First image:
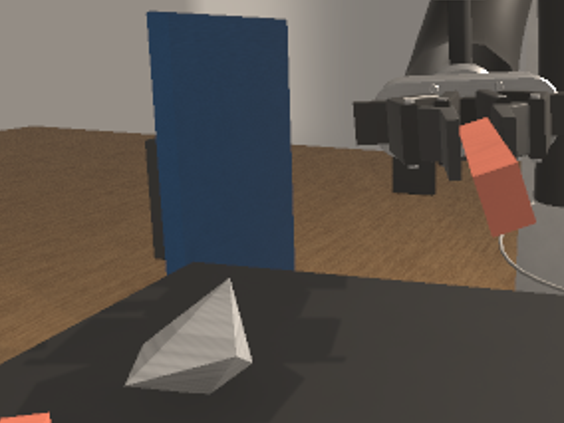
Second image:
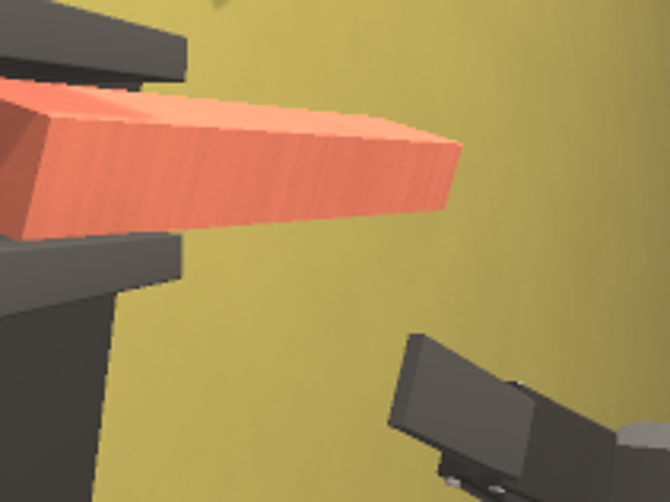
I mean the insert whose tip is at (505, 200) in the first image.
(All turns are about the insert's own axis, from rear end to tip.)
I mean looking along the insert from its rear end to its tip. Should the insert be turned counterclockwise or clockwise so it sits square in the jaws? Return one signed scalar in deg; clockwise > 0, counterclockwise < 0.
-15
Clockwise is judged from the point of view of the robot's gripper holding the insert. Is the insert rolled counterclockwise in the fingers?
No
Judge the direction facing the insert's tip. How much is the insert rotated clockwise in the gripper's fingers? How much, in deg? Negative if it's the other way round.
-15
